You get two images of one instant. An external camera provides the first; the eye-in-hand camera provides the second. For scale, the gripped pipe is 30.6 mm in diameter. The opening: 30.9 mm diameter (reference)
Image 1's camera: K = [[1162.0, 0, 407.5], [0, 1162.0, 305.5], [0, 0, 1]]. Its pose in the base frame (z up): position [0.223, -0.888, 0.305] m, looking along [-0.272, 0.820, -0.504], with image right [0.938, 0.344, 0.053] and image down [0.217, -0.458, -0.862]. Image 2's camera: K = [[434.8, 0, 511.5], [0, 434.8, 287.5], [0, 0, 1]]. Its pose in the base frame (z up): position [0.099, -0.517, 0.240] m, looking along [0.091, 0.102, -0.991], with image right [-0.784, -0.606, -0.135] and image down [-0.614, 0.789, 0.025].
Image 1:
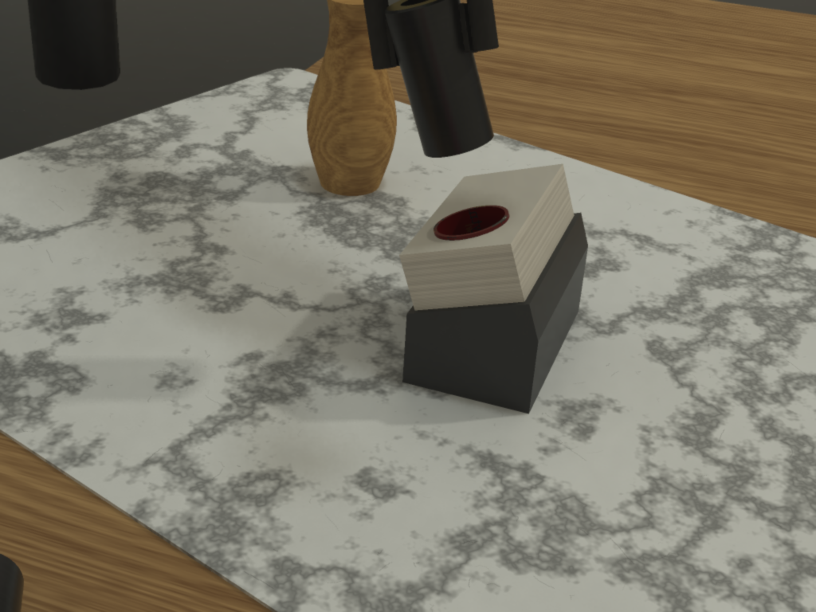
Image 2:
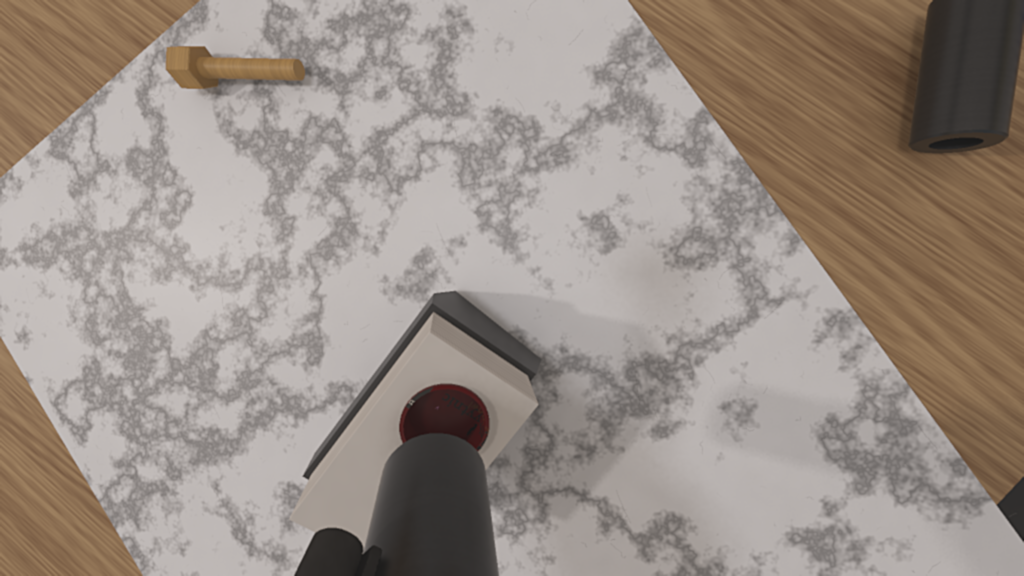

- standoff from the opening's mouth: 36 mm
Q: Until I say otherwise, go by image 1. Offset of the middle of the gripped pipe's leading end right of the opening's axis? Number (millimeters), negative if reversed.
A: 3
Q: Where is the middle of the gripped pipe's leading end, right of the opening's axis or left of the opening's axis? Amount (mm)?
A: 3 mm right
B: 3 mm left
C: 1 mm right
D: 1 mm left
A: A
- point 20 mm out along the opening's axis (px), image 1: (460, 178)
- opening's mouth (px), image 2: (444, 426)
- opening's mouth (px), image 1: (470, 220)
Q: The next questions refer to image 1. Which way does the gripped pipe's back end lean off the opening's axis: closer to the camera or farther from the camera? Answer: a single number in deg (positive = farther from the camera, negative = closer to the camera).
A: 0
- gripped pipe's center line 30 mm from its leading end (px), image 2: (430, 565)
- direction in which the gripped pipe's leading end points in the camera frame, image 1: [0.27, 0.88, 0.39]
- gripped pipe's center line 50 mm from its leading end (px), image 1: (428, 28)
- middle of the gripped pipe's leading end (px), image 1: (458, 143)
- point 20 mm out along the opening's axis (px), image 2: (443, 458)
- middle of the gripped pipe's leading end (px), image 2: (434, 480)
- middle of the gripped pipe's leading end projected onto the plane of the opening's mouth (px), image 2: (438, 417)
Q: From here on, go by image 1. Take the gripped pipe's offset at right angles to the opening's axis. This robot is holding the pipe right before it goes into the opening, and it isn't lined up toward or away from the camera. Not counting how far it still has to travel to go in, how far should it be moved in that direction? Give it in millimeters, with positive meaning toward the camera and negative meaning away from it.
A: -3 mm
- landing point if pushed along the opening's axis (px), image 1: (478, 221)
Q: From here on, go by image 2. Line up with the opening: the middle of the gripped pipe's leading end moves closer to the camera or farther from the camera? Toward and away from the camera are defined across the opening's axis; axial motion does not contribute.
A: farther
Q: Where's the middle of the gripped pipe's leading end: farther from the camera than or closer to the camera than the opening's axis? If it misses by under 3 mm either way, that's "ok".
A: closer
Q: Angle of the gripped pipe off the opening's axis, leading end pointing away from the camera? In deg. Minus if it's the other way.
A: 0
